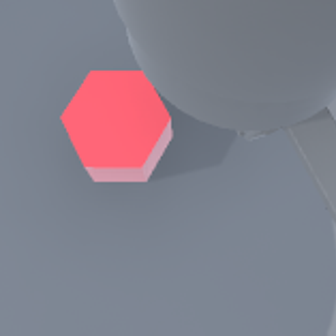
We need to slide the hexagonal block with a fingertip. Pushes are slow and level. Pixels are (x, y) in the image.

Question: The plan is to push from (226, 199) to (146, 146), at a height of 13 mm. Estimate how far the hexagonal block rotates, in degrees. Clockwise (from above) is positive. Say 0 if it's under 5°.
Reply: 0
